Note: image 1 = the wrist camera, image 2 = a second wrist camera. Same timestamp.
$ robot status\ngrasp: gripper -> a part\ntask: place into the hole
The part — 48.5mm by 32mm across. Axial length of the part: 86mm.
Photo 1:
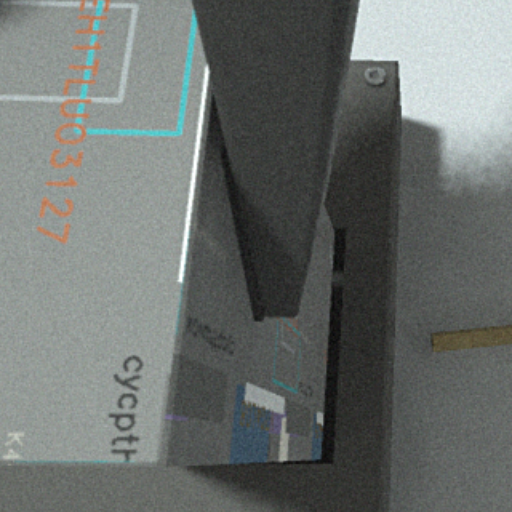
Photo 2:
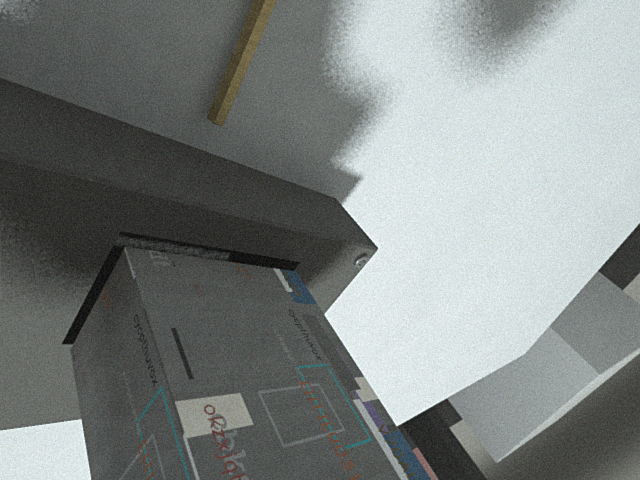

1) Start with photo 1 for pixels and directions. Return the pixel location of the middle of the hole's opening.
(259, 338)
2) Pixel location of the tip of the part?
(252, 339)
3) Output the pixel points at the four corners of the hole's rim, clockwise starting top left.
(191, 224), (346, 227), (333, 464), (162, 462)
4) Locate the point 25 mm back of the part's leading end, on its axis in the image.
(218, 316)
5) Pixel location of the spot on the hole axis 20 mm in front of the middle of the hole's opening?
(234, 320)
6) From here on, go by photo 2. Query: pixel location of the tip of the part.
(195, 305)
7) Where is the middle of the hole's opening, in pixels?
(194, 298)
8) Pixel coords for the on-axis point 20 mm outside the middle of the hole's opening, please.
(221, 362)
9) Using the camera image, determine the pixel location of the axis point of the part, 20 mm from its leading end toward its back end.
(222, 369)
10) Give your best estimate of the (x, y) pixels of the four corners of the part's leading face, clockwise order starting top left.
(126, 247), (294, 271), (240, 343), (72, 347)
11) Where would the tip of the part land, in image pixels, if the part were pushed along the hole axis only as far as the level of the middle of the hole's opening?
(193, 301)
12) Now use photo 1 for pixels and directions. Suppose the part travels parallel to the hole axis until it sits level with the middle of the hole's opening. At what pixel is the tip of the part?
(253, 340)
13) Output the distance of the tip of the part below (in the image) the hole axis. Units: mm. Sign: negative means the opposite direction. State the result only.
+0.3
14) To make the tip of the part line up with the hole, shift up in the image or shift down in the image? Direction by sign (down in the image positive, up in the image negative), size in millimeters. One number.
-0.3
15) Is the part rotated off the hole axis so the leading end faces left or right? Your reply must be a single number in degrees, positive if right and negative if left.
0.0
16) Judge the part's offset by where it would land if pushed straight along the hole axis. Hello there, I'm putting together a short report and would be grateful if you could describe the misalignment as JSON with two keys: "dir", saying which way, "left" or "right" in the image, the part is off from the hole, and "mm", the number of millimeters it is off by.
{"dir": "left", "mm": 1.1}
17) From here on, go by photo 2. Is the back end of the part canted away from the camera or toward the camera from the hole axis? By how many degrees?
0.0°
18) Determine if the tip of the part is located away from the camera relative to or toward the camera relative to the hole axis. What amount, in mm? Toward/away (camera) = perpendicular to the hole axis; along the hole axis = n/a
1.1 mm away
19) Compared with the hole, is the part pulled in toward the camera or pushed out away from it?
Pushed out
